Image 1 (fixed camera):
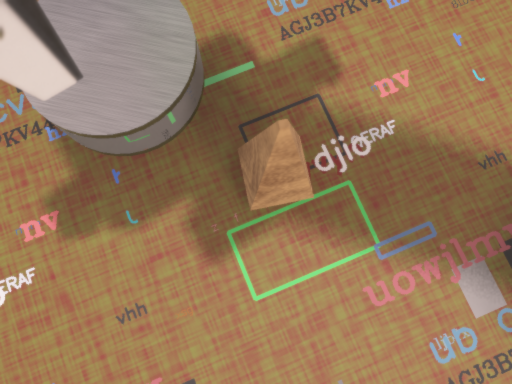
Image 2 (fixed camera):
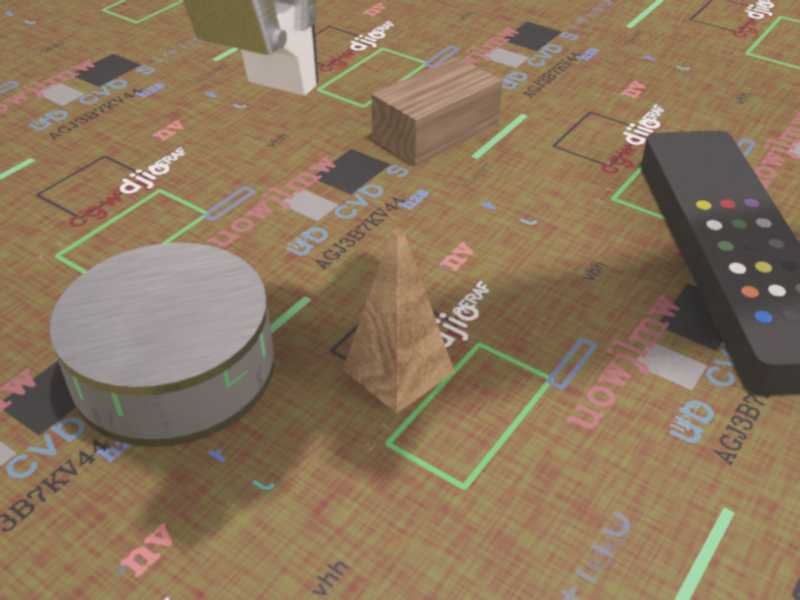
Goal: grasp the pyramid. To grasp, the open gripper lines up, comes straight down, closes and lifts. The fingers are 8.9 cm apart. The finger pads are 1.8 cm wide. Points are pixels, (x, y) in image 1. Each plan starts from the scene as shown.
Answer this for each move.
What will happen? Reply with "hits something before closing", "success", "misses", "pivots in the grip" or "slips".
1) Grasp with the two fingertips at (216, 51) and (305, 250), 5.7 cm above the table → success
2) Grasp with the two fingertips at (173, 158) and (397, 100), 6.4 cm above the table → success
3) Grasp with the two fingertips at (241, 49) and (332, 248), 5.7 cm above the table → success
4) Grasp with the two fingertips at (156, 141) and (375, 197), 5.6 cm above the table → slips
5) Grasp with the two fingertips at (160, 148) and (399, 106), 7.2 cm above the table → success
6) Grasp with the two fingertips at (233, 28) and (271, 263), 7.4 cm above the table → misses
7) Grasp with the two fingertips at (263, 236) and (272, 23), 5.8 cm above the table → success
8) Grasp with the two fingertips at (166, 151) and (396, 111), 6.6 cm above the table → success
